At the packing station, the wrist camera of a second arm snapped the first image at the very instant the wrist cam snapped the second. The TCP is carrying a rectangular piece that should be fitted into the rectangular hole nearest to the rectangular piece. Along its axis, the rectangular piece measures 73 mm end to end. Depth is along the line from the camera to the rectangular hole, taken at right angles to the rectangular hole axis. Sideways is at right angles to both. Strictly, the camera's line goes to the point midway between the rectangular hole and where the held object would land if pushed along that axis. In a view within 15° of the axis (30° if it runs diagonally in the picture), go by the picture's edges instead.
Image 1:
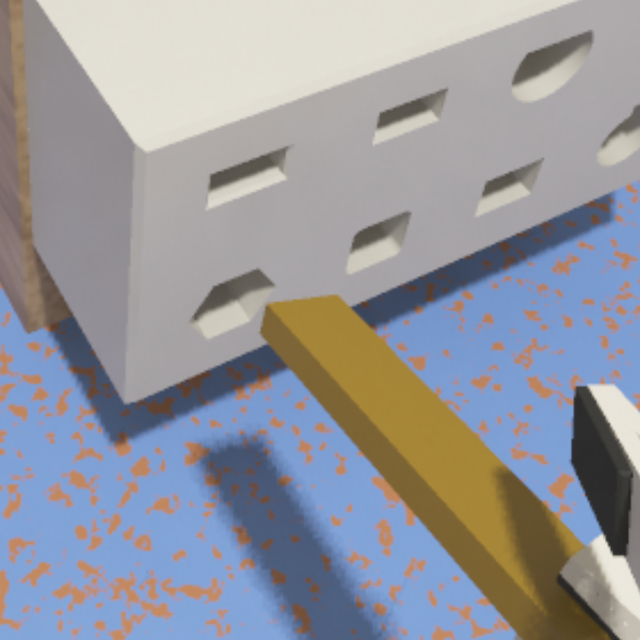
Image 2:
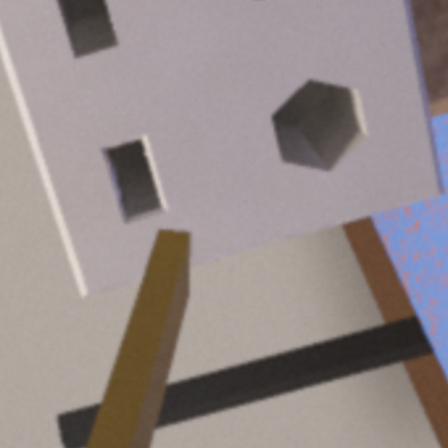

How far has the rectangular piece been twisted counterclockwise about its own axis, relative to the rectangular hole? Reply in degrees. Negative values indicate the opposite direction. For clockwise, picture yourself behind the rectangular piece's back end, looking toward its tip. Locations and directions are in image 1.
-16
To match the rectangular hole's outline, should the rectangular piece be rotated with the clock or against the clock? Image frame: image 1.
against
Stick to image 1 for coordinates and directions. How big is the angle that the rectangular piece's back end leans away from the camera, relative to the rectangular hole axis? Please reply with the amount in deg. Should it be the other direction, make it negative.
-16
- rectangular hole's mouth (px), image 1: (249, 176)
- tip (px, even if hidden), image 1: (297, 312)
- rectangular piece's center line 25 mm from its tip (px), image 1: (382, 404)
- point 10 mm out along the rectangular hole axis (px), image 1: (279, 216)
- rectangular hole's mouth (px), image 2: (134, 180)
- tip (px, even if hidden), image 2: (174, 261)
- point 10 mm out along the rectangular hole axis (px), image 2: (139, 199)
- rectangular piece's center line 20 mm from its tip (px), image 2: (155, 326)
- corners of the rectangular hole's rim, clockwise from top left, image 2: (105, 150), (143, 139), (163, 209), (127, 220)
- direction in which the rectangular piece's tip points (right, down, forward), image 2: [0.24, -0.49, 0.84]
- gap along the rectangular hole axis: 26.7 mm
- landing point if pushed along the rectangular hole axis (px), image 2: (157, 204)
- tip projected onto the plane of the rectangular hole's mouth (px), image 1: (217, 200)
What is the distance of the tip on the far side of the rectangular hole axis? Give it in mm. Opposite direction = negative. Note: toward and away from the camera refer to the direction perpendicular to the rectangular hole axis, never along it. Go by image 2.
6.3
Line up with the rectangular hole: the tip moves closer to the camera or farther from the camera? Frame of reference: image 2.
closer
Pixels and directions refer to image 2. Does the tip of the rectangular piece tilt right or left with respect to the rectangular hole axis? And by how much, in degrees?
17° right
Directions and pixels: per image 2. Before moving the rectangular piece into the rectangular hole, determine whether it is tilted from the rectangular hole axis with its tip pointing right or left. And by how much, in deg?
17° right
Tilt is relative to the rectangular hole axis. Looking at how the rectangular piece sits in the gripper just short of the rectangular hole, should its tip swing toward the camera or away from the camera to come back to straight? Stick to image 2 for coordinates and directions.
Its tip should swing 3° away from the camera.
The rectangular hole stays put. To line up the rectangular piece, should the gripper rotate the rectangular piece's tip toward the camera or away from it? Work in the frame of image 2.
Rotate the tip 3° away from the camera.
